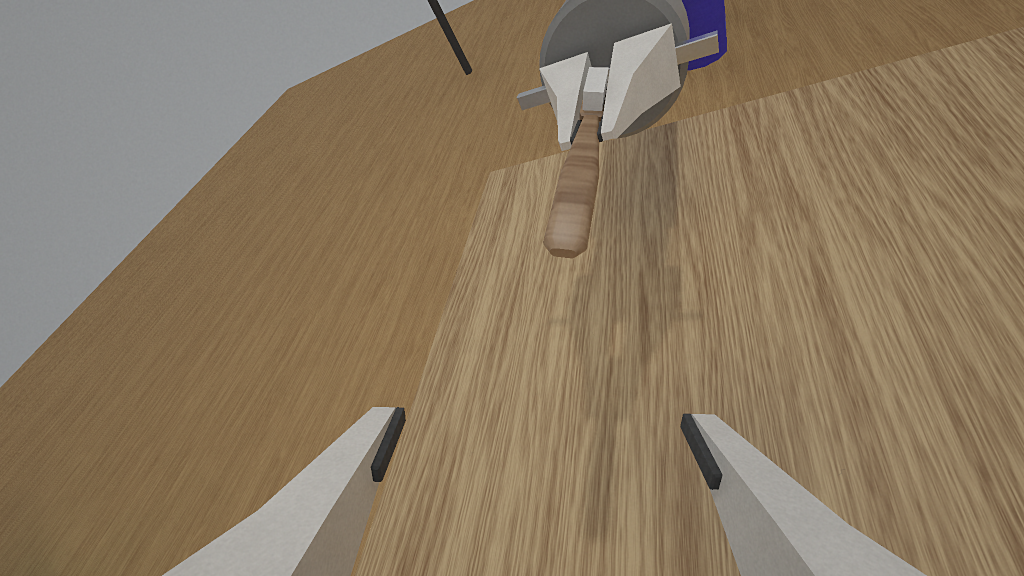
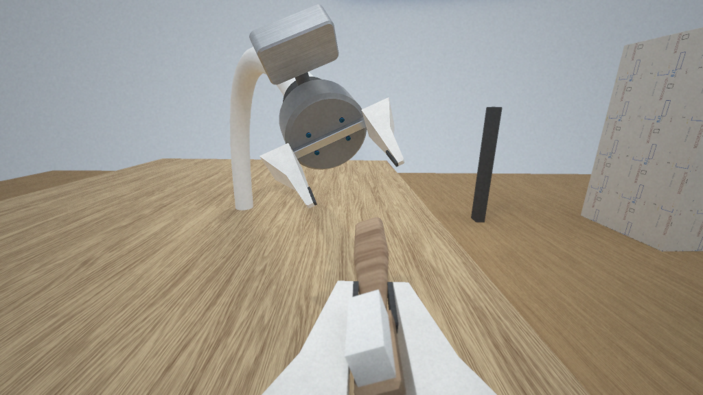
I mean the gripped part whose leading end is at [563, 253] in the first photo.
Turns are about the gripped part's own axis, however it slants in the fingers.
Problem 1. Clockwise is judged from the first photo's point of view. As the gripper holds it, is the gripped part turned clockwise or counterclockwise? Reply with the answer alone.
clockwise
